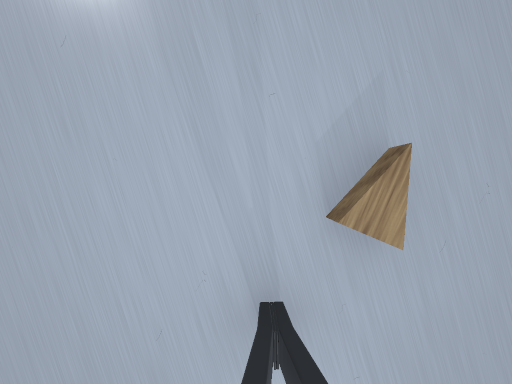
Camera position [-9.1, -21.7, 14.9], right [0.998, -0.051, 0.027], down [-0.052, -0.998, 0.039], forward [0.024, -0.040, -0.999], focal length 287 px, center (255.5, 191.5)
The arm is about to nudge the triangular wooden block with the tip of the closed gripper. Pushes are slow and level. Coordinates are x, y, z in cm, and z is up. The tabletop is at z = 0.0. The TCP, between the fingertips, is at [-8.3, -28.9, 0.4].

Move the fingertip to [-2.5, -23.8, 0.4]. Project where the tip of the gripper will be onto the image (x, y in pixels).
[379, 214]

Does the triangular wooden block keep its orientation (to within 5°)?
No.

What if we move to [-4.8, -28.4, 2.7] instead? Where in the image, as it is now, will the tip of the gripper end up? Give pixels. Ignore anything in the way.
[355, 327]
